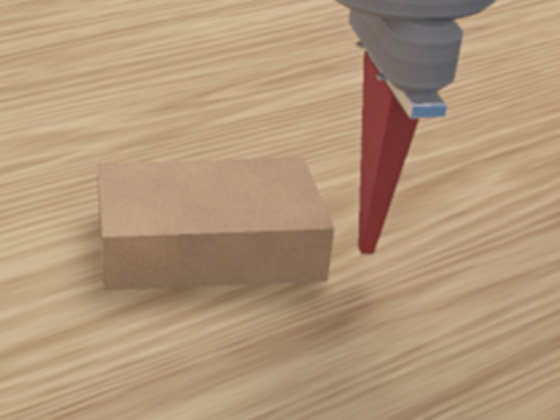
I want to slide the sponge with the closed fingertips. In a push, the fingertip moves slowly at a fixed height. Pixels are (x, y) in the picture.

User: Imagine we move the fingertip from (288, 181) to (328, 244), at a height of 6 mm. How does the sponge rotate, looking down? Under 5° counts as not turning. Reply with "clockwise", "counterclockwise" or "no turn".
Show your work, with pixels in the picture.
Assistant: In the picture, it goes mostly down.
The center of mass is at (208, 220). Projected to the push's height, it's at (207, 236).
The push's line passes right of the center of mass.
Pushing down, right of the center of mass, turns it clockwise.
Answer: clockwise
